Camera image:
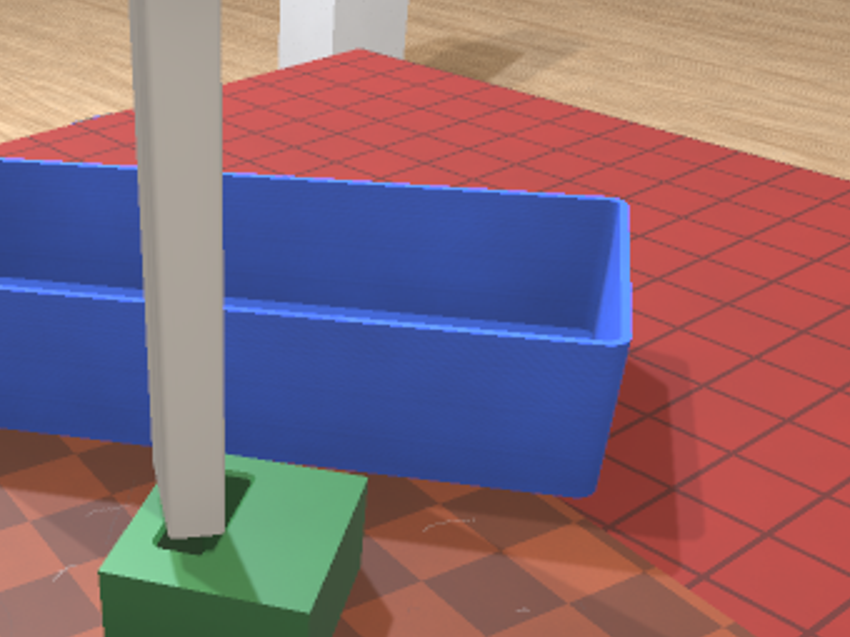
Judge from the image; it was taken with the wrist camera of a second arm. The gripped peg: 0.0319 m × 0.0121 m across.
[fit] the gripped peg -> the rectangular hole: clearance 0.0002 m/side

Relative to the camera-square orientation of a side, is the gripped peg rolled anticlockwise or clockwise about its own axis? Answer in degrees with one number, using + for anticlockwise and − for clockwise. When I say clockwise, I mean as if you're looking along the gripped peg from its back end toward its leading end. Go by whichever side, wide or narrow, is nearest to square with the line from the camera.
7
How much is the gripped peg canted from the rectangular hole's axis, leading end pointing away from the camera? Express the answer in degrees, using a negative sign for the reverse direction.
0
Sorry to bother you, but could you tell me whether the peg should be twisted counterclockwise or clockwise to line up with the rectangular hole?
Clockwise
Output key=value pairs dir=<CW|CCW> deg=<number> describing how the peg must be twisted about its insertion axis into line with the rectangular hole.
dir=CW deg=27
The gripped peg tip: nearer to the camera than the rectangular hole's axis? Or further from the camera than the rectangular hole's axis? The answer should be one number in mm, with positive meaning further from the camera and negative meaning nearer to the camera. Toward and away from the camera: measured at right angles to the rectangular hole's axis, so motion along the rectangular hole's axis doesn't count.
-4
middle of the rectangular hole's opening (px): [205, 509]
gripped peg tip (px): [187, 494]
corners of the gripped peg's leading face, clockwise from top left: [152, 459], [204, 454], [226, 533], [169, 539]
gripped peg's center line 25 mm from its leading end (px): [184, 393]
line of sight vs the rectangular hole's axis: 56°
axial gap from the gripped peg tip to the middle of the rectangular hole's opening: 7 mm
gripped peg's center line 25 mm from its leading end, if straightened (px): [184, 393]
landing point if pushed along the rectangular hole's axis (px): [188, 519]
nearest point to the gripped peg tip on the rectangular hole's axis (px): [205, 484]
